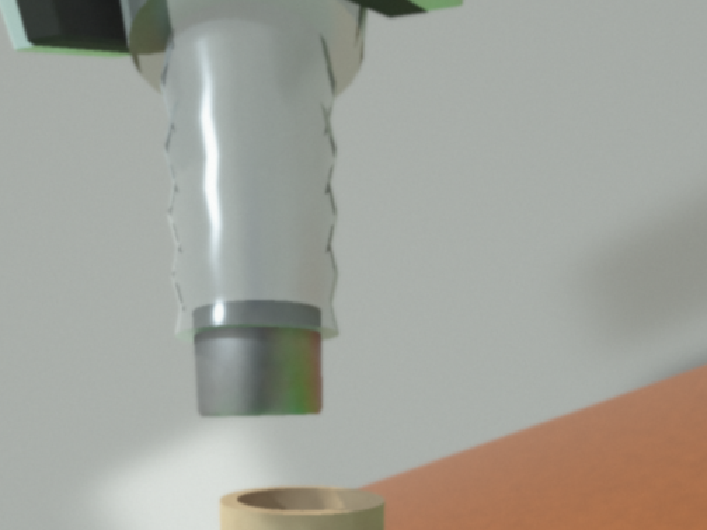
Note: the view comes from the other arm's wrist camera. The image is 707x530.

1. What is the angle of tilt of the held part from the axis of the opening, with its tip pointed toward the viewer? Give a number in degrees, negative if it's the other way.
1
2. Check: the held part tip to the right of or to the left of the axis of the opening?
left
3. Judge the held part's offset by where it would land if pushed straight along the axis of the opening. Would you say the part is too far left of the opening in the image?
Yes
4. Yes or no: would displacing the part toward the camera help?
Yes
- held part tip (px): [260, 415]
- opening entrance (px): [302, 497]
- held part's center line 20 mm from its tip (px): [255, 259]
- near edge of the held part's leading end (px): [258, 416]
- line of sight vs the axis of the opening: 80°
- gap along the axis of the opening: 10.9 mm
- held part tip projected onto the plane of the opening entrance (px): [261, 494]
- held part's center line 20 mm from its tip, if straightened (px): [259, 258]
